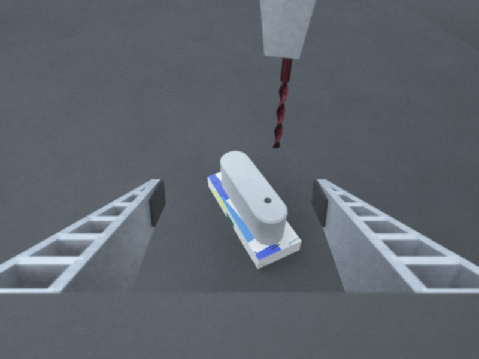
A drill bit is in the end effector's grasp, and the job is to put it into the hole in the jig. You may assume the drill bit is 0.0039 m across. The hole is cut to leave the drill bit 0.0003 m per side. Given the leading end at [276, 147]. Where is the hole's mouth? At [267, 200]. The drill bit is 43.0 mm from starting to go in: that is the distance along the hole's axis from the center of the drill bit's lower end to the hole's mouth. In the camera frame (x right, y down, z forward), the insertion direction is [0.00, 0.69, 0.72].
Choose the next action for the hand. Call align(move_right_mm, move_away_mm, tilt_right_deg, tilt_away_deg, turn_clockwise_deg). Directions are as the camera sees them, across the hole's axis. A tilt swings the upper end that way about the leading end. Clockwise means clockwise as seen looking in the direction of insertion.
align(-1.4, 3.5, -1, -7, 0)
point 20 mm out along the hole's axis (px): [270, 176]
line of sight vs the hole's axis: 40 deg
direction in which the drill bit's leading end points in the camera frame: [-0.04, 0.77, 0.64]
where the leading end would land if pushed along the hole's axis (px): [269, 205]
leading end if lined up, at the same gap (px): [273, 142]
